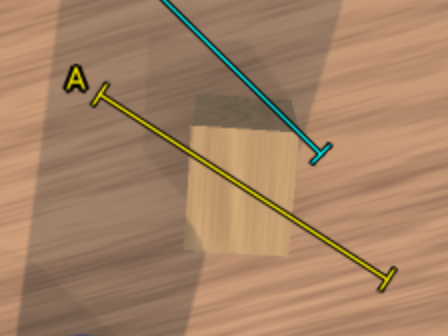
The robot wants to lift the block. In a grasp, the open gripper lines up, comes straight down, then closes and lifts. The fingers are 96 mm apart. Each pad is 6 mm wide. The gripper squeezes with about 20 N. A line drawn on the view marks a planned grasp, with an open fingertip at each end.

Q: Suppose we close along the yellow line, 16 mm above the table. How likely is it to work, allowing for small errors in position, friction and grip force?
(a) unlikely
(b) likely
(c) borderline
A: b
